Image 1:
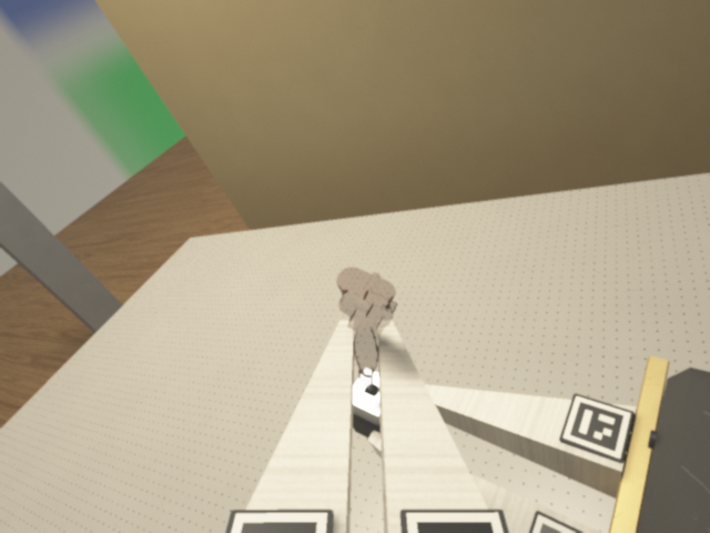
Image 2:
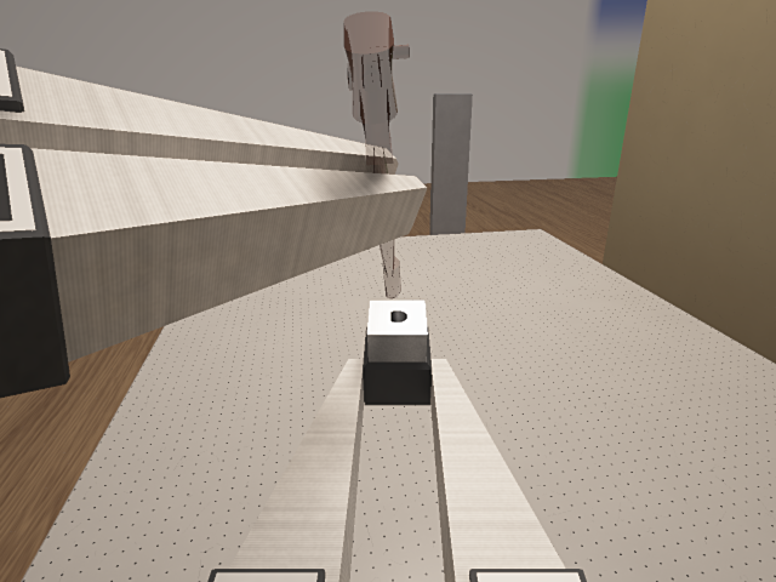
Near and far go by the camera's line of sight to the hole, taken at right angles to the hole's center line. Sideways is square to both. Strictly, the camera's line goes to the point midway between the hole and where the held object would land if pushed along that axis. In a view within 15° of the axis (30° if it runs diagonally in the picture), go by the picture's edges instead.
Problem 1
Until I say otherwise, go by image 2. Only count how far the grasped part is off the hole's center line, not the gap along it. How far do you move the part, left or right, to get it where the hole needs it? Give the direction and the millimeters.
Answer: 1.4 mm right
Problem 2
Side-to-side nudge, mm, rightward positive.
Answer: 1.4 mm
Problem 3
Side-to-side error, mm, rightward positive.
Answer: -1.4 mm
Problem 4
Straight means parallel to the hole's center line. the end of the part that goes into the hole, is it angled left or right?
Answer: right
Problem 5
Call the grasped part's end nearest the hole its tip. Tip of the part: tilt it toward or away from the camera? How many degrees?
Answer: Toward, 18°
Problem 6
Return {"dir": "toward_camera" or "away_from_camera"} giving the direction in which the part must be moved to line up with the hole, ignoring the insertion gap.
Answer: {"dir": "away_from_camera"}
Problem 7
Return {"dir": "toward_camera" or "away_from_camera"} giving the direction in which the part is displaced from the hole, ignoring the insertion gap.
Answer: {"dir": "toward_camera"}
